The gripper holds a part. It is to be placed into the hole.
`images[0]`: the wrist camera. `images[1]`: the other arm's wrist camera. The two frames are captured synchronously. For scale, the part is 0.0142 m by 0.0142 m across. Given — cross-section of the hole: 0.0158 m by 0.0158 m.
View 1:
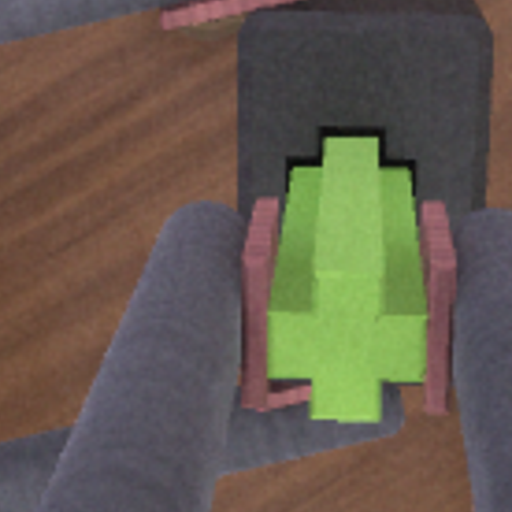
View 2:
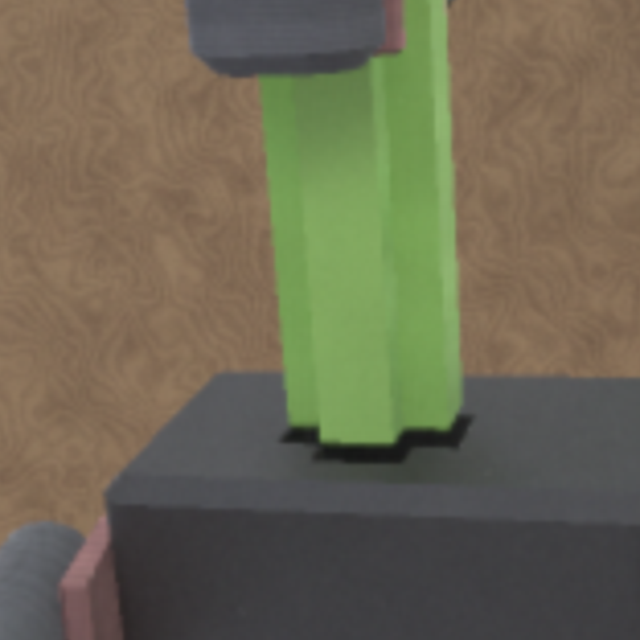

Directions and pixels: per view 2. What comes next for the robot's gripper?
It's lined up and straight, so push it straight in.

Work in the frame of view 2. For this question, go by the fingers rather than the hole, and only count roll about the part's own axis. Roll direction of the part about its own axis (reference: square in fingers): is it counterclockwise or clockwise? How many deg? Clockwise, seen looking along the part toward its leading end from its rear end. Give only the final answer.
0°

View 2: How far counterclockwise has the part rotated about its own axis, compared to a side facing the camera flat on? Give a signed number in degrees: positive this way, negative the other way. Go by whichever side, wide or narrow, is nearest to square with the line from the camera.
-14

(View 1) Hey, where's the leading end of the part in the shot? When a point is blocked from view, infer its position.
(350, 192)

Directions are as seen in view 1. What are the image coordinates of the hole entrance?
(350, 190)

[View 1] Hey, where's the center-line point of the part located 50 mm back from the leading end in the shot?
(346, 342)

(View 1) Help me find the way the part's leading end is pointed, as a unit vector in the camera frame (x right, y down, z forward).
[0.04, -0.28, 0.96]

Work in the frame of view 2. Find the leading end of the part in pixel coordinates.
(376, 418)

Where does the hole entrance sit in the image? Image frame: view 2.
(377, 428)

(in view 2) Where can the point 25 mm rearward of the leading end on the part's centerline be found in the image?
(358, 132)

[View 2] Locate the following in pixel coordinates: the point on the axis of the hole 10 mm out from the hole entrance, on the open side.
(370, 319)

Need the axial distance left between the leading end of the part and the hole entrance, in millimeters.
1 mm

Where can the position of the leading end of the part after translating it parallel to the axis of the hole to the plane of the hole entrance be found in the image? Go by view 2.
(377, 428)

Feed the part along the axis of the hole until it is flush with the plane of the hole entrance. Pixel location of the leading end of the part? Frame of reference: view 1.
(350, 190)
